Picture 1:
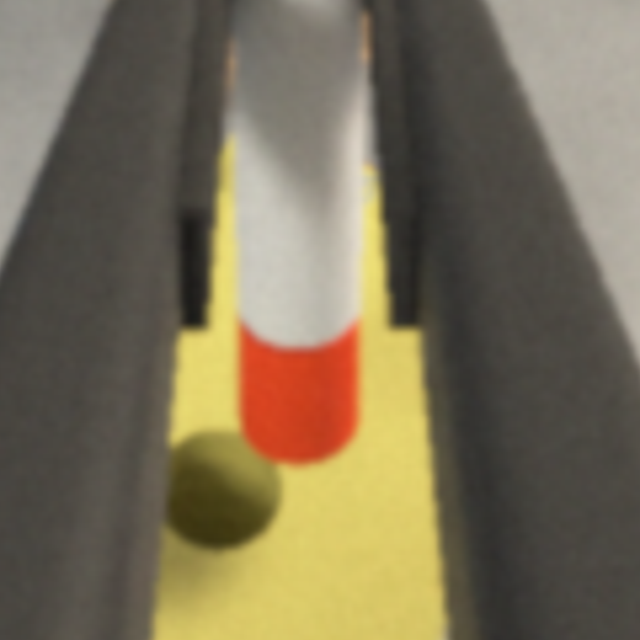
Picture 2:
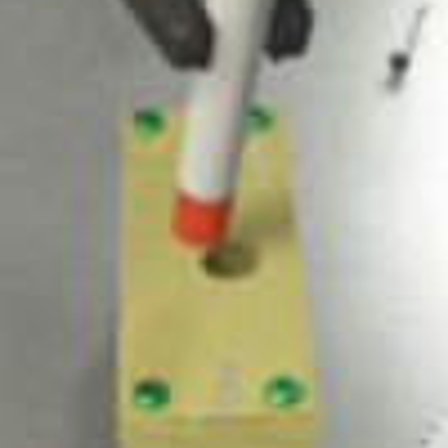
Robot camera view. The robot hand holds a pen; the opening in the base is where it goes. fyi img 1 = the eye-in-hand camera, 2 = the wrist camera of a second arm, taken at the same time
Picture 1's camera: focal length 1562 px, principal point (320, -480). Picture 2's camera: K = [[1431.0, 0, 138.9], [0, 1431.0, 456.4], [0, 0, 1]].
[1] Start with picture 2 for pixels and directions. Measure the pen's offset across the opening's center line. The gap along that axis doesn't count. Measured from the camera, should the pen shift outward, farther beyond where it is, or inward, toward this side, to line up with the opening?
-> Outward
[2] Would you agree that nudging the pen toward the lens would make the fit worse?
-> Yes
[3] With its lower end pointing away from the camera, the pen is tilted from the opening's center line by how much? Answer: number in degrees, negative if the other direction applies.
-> 5.1
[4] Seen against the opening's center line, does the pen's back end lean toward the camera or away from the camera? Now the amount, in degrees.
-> Toward, 5.1 degrees
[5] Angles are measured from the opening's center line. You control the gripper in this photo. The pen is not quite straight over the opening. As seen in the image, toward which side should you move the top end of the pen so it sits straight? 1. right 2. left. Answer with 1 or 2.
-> 2
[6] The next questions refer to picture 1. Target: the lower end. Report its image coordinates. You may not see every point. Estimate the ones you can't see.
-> (299, 425)
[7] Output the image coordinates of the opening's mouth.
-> (218, 487)
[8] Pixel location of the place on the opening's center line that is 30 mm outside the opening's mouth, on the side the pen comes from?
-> (248, 226)
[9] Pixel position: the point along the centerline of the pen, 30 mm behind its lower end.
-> (298, 117)
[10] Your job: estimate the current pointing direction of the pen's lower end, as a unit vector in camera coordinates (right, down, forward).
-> [0.00, 0.97, 0.25]
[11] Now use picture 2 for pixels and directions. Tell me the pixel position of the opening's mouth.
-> (230, 261)
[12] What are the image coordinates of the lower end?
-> (198, 233)
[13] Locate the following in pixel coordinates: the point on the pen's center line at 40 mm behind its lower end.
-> (231, 48)
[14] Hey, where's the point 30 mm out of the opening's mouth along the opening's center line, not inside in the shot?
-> (232, 124)
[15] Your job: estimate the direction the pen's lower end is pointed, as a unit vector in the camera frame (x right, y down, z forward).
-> [-0.10, 0.61, 0.78]
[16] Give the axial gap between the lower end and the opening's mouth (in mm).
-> 8 mm
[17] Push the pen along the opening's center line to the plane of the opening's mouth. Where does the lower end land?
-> (198, 268)
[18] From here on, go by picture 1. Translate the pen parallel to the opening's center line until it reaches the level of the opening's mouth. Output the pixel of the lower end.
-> (290, 492)
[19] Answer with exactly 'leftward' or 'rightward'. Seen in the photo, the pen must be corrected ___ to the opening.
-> leftward
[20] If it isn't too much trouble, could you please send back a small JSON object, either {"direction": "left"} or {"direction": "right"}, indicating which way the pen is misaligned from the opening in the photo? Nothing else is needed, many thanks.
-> {"direction": "right"}
